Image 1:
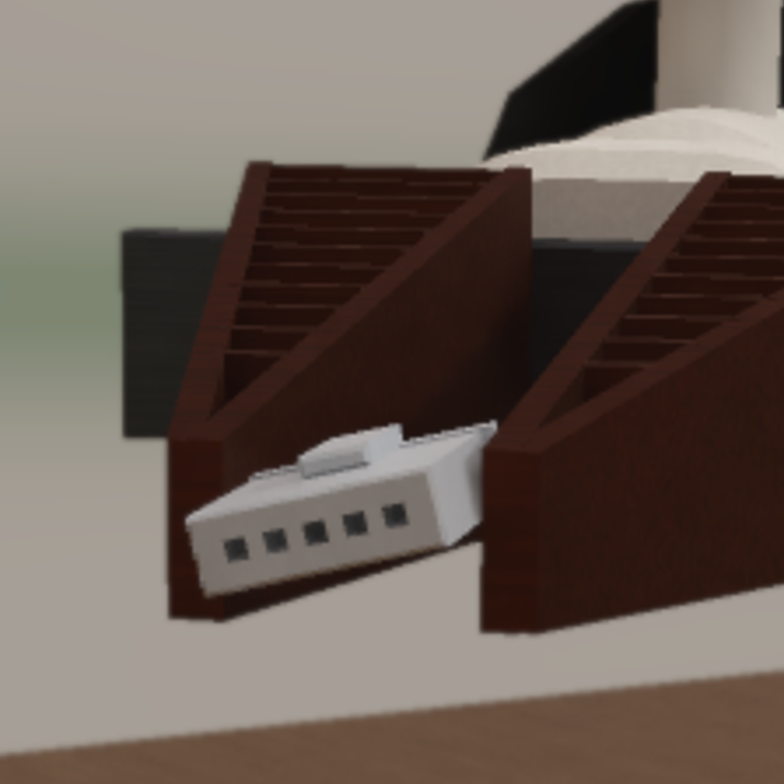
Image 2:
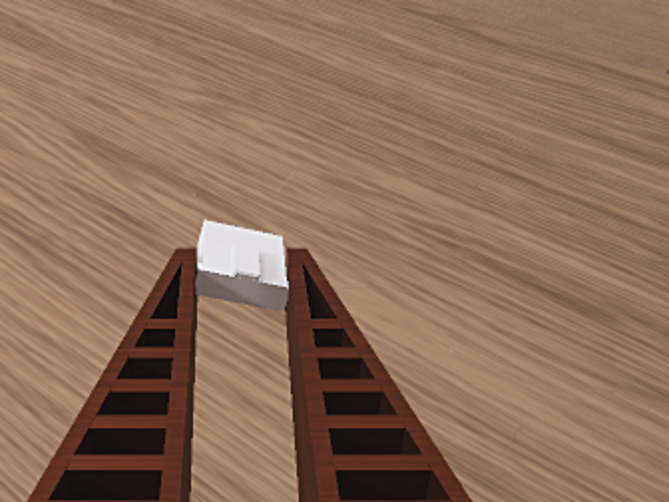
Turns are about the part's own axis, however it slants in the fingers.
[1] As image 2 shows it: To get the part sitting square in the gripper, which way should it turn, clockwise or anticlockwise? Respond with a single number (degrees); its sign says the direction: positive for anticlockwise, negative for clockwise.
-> 14

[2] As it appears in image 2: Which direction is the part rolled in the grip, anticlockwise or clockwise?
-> Clockwise
